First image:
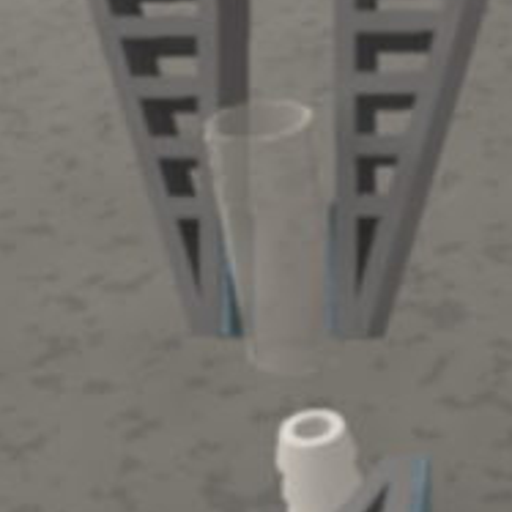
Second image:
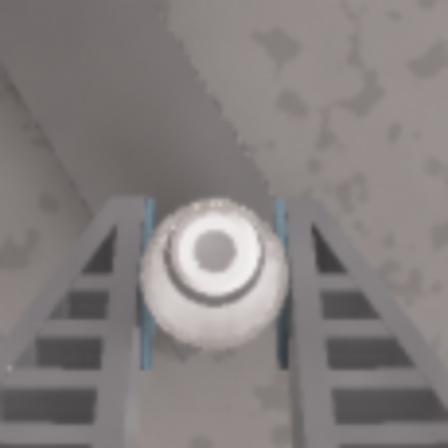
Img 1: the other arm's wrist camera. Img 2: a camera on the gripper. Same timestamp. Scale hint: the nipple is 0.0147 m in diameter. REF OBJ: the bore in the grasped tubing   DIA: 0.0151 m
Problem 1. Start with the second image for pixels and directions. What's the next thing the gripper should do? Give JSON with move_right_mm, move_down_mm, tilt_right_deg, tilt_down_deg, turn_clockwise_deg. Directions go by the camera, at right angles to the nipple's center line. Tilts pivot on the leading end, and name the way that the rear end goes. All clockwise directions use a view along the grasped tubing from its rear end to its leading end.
{"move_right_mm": 0.0, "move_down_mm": 0.0, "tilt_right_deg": 0, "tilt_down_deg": 0, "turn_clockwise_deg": 0}
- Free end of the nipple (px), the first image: (312, 427)
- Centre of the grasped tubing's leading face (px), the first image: (298, 349)
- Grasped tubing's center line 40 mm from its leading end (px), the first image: (261, 136)
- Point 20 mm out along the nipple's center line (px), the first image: (295, 333)
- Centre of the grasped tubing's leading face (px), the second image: (214, 256)
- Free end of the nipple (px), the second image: (214, 251)
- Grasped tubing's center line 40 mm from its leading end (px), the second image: (214, 274)
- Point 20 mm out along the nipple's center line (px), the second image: (214, 258)
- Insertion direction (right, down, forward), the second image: [-0.01, 0.05, 1.00]
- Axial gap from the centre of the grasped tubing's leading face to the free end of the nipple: 16.6 mm
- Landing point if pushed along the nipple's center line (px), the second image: (214, 251)
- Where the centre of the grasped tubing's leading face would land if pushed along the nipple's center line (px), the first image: (312, 427)
